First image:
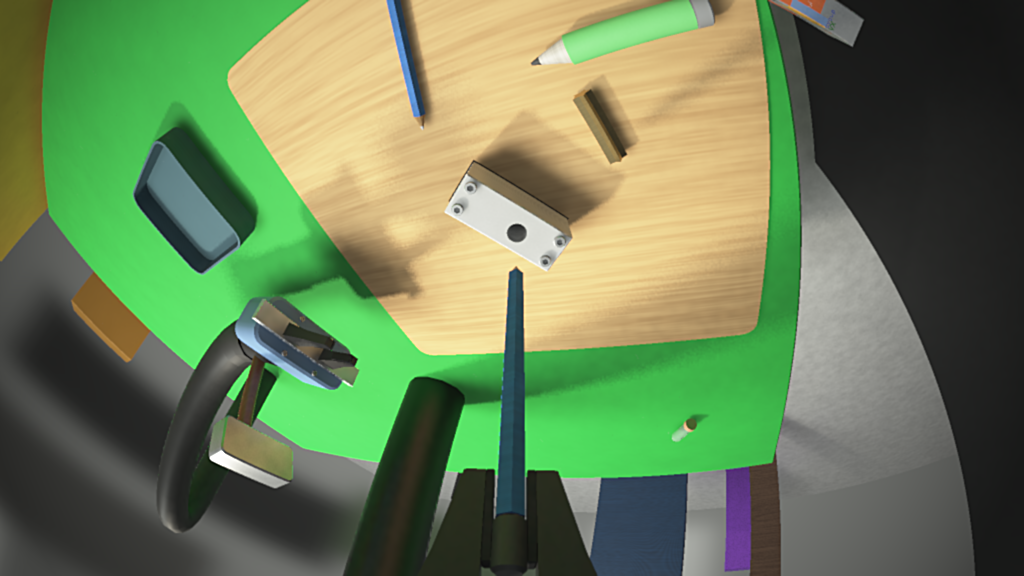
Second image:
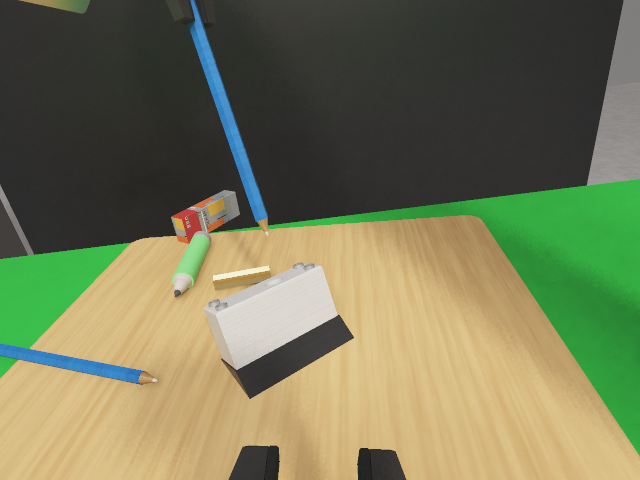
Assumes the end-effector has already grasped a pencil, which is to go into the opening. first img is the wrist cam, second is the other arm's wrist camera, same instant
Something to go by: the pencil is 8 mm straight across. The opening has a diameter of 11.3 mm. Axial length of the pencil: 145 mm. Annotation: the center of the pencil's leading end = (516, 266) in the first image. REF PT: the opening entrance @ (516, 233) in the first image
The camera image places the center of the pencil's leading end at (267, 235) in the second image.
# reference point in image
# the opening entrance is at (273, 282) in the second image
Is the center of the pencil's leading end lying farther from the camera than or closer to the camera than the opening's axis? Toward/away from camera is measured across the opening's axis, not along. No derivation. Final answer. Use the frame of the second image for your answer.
Closer

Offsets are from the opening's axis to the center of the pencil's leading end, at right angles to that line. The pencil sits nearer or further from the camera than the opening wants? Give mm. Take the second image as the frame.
Nearer, 4.2 mm.
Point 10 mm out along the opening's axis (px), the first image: (516, 240)
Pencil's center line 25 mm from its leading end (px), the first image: (515, 291)
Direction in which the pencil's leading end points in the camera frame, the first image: [0.02, -0.49, 0.87]
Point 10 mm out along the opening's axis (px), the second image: (268, 266)
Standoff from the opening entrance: 27.8 mm
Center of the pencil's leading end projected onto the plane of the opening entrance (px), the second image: (283, 280)
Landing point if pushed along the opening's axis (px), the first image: (516, 244)
